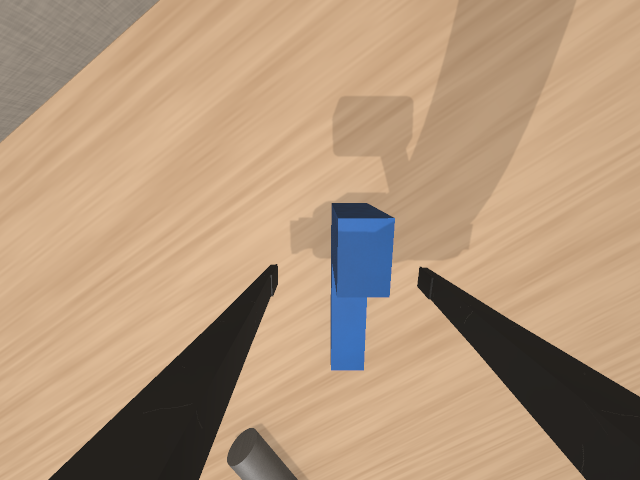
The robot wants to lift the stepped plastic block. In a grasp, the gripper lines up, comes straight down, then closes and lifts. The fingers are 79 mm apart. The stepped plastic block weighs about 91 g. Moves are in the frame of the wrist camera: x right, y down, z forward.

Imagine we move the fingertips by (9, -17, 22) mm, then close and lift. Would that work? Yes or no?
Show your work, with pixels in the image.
Open fingertips: (297, 242) and (418, 245)
Their height above the table: 21 mm
Way in: clear.
The fingers overlap it by 47 mm from their tips.
Width at the pads: 25 mm
Once gripped, the pads press on it head-on.
Weight: about 91 g
Center of mass: (352, 269), 16 mm horizontally from the middle of where it's gripped
The pads can hold that.
Answer: Yes
